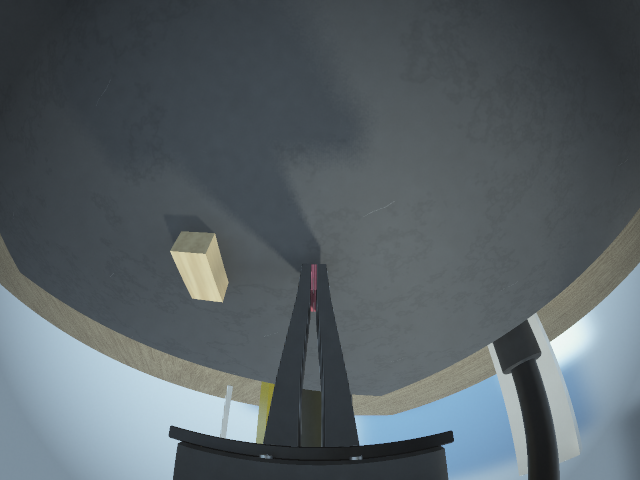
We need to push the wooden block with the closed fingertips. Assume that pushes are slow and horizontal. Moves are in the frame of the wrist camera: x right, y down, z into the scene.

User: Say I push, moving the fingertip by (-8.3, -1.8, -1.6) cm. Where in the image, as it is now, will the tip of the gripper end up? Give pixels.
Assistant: (178, 246)

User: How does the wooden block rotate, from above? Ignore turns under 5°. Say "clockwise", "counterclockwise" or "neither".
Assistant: counterclockwise
